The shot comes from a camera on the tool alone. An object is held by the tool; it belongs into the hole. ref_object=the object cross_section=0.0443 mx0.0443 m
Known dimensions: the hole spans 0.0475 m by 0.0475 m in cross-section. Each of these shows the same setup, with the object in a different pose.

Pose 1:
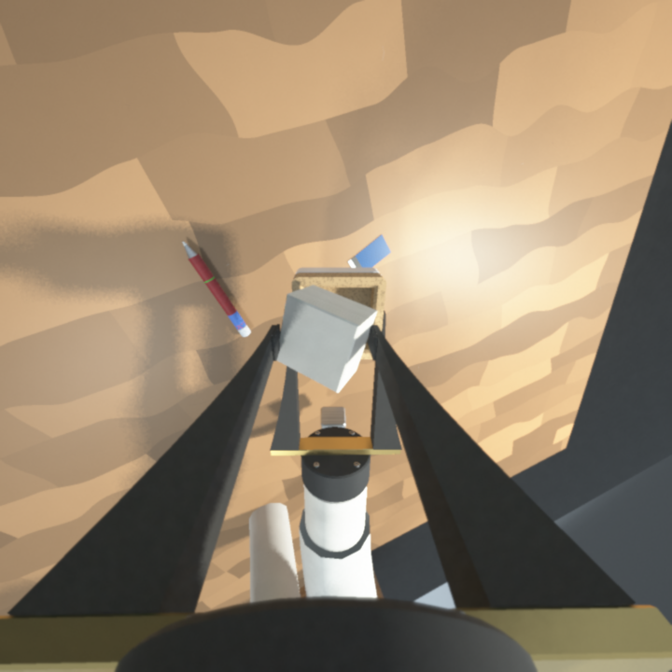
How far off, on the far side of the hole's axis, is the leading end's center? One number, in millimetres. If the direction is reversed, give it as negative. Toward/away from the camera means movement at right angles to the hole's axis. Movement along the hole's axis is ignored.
-1.0
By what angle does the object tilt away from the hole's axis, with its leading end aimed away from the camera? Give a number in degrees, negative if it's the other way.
8
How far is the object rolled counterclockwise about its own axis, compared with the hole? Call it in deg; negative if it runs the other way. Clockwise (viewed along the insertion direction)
-14
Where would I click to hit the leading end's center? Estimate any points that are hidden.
(335, 328)
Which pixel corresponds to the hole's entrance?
(338, 321)
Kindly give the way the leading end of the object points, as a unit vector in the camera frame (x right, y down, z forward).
[0.45, -0.33, 0.83]
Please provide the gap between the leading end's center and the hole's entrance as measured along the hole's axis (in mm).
12.7 mm

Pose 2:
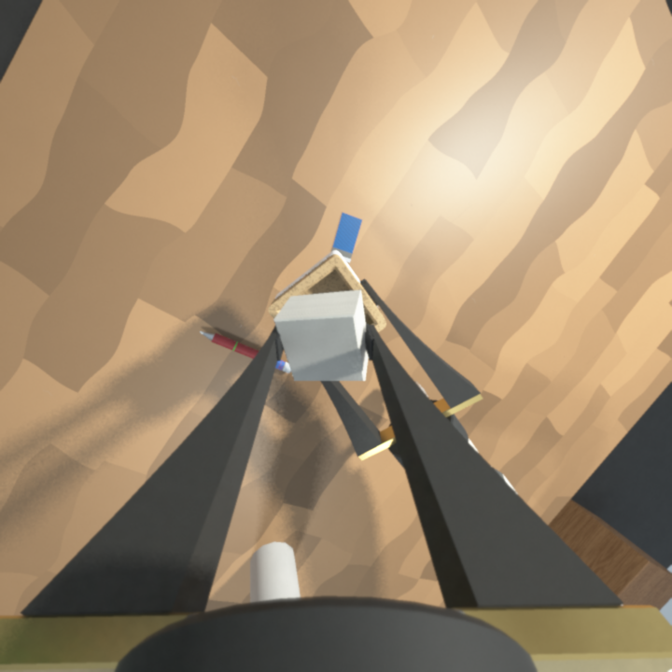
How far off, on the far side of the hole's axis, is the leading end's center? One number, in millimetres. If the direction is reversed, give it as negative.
-1.3
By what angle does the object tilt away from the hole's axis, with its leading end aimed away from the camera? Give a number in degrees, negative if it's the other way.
-9
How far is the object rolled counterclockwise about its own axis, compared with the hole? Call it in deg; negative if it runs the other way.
-27
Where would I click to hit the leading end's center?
(331, 323)
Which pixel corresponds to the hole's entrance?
(327, 317)
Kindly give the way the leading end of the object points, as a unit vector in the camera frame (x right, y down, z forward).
[0.20, -0.55, 0.81]
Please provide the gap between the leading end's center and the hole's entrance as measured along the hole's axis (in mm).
14.7 mm
